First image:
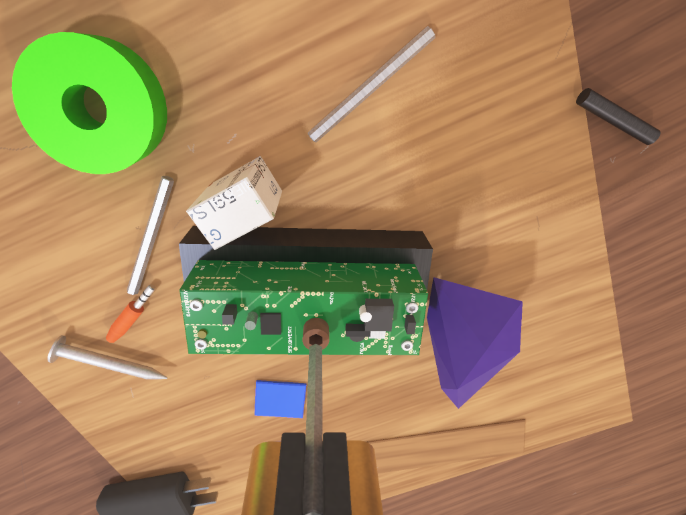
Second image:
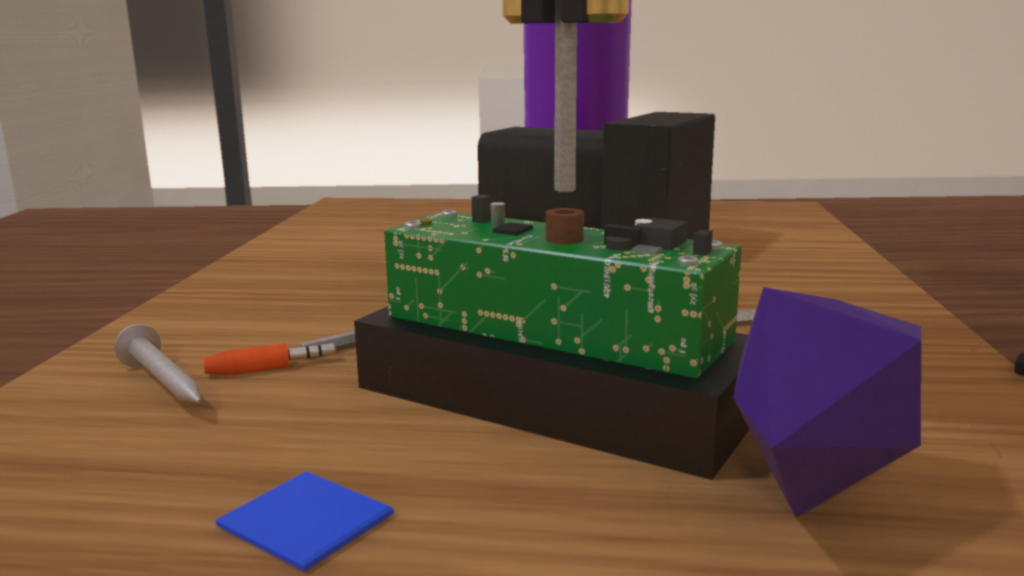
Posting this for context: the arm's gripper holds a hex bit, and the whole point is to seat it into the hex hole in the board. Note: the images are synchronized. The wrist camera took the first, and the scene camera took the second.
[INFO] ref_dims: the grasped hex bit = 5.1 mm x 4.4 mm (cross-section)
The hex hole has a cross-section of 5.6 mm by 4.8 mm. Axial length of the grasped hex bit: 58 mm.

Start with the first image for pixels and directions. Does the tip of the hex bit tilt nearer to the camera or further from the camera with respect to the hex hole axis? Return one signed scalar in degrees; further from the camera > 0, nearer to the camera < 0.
0
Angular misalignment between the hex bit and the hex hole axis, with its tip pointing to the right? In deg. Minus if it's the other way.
0
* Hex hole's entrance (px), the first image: (315, 340)
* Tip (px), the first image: (315, 349)
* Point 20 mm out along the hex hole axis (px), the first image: (315, 379)
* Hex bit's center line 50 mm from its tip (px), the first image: (313, 482)
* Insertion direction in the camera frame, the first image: [-0.05, -0.42, 0.90]
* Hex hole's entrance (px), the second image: (564, 211)
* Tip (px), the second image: (564, 191)
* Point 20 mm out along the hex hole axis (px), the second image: (565, 129)
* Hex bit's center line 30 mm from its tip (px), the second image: (565, 64)
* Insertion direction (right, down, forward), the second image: [0.01, 0.96, 0.29]
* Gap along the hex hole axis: 5 mm
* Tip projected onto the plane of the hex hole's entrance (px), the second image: (564, 211)
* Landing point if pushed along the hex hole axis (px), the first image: (315, 340)
